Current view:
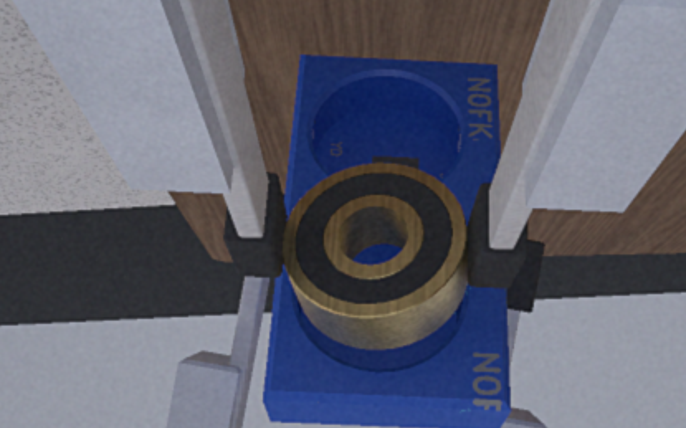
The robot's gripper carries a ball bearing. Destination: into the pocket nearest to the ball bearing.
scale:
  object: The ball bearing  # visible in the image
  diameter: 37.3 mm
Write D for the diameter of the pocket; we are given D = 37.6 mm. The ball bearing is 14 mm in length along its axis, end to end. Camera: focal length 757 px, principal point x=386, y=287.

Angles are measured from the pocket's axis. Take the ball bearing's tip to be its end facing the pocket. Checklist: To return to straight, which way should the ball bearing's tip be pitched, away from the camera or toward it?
The tip should be pitched 4.2° away from the camera.

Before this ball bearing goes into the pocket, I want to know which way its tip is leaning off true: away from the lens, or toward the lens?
Toward the lens

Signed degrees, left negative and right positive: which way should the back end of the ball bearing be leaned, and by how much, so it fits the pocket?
+8.7°

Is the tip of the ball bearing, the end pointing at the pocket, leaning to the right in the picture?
Yes
